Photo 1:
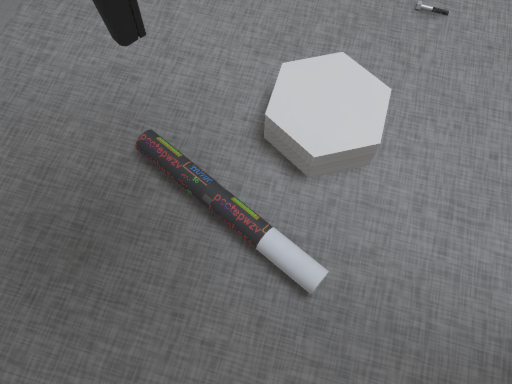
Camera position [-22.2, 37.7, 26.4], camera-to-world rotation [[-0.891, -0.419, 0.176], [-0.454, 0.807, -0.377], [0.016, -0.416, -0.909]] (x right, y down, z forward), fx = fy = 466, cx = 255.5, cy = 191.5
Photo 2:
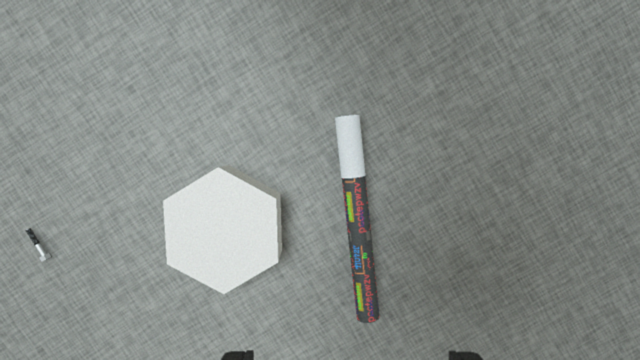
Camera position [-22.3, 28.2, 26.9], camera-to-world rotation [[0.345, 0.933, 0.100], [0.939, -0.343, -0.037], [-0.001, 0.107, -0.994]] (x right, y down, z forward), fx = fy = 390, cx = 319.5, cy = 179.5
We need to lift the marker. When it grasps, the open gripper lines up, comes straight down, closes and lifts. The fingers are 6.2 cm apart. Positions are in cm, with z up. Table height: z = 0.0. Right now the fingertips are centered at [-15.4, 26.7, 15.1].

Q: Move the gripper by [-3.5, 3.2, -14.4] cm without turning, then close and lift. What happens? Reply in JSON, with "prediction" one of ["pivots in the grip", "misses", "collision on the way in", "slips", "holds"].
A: {"prediction": "holds"}

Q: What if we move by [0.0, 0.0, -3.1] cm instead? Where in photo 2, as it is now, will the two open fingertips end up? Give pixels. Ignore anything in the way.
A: [267, 314] and [423, 314]

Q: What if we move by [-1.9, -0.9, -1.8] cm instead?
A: [220, 290] and [392, 290]
